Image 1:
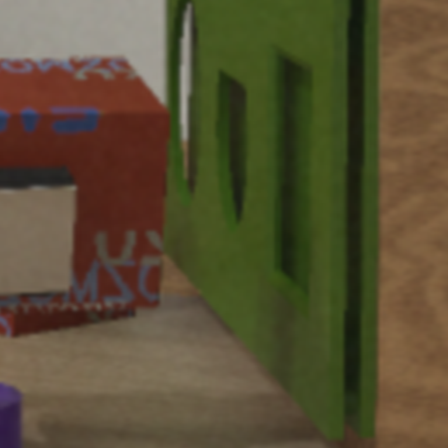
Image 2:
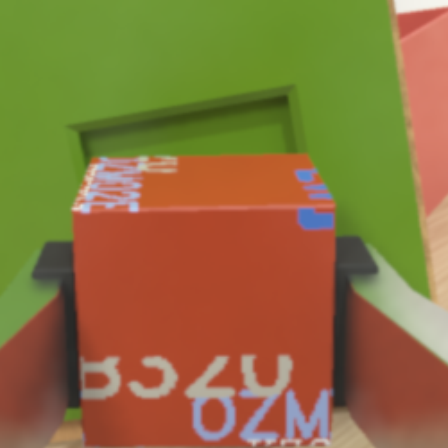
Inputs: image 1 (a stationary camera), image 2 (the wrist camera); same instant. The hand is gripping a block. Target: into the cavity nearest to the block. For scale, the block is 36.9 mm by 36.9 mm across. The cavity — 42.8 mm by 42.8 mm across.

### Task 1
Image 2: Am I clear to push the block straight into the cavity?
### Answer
No. Tilt the block's back end 5° to the left and 3° away from the viewer, pivoting on its leading end. Turn it 10° anticlockwise, as seen from its back end. Shift the block 2.1 mm to the left. Then push it straight in.

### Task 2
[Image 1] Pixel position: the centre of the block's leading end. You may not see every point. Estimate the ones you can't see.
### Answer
[142, 179]

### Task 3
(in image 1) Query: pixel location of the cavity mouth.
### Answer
[288, 176]

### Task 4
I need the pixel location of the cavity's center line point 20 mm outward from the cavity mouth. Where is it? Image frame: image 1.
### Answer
[182, 178]

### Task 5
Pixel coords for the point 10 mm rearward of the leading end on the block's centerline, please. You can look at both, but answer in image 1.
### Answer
[89, 180]

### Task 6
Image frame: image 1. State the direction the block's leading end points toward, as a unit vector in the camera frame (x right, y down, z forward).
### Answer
[0.95, 0.01, 0.30]

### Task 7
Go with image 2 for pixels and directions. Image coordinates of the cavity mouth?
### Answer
[200, 217]

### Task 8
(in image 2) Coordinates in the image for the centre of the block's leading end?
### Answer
[200, 257]

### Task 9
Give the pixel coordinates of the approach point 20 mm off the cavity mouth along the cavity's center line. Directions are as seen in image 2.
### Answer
[191, 247]

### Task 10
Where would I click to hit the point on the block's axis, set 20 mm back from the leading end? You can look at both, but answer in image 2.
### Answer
[202, 294]

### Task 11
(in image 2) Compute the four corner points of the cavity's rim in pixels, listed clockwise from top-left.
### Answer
[76, 133], [287, 95], [322, 300], [119, 329]

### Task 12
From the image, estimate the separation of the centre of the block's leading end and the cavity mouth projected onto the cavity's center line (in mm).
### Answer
27.8

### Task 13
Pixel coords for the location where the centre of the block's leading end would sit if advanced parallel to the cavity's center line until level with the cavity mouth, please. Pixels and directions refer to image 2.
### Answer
[211, 214]

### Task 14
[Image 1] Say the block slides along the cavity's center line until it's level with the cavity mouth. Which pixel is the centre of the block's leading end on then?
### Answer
[290, 176]
